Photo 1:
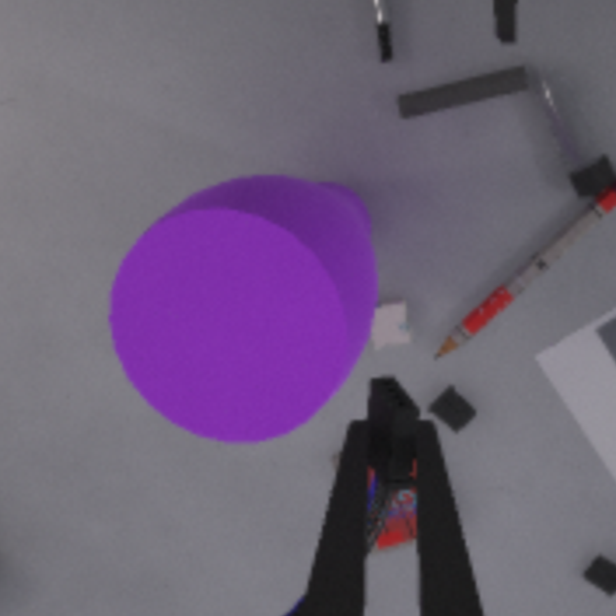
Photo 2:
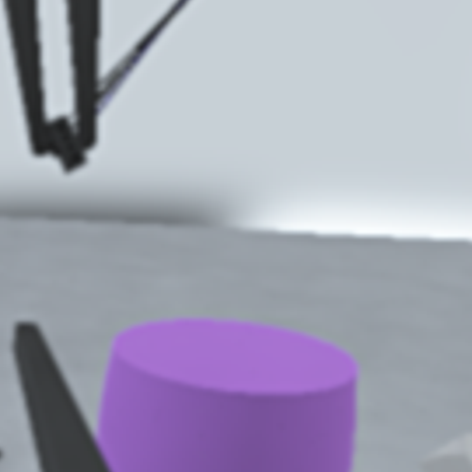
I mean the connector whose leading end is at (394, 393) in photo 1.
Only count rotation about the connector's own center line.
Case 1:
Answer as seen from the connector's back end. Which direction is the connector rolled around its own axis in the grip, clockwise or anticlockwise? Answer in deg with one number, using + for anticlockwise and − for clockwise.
-21

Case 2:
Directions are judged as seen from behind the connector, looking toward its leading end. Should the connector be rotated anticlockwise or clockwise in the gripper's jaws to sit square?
Anticlockwise

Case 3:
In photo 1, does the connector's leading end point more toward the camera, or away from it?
Toward

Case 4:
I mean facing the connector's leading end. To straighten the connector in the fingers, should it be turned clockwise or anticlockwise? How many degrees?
Clockwise, 21°
